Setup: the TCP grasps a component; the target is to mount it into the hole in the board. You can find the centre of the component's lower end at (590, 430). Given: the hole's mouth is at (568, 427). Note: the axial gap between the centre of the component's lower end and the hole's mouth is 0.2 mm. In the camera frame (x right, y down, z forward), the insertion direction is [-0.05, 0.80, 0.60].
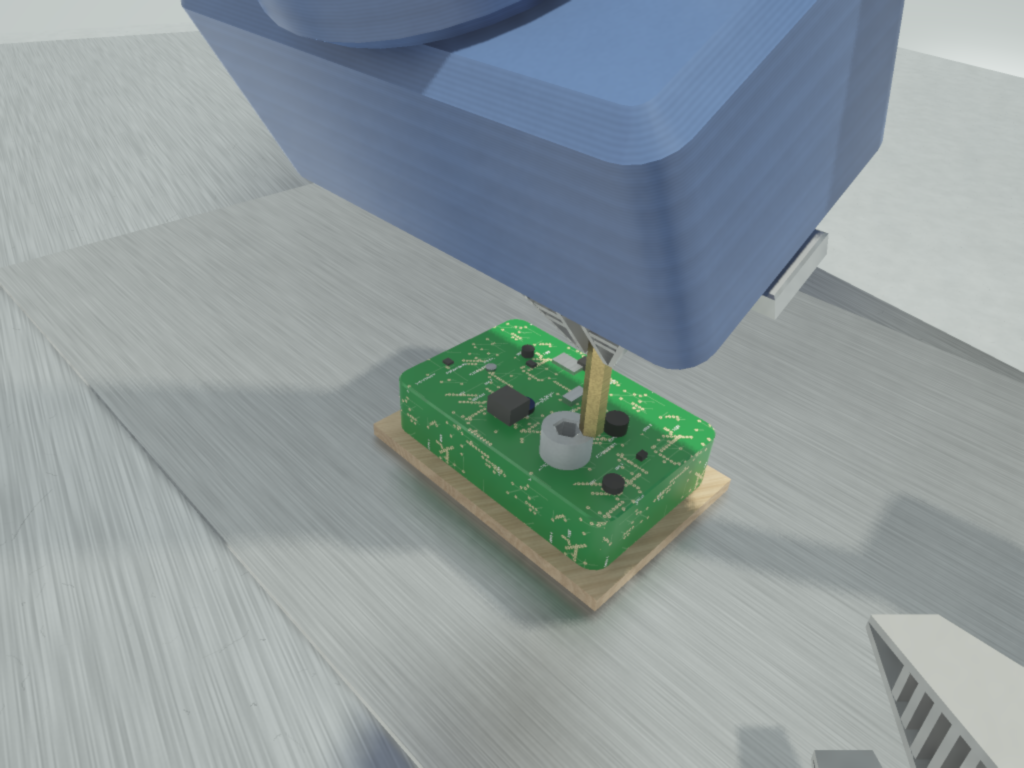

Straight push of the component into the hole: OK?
Not yet. Shift the component 6.5 mm left. Then push it straight in.
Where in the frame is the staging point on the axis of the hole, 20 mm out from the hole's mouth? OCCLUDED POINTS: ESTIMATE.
(575, 371)
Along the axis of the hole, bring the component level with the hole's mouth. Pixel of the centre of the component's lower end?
(590, 431)
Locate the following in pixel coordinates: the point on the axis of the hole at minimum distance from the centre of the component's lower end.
(568, 427)
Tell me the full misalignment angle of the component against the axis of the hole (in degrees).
1
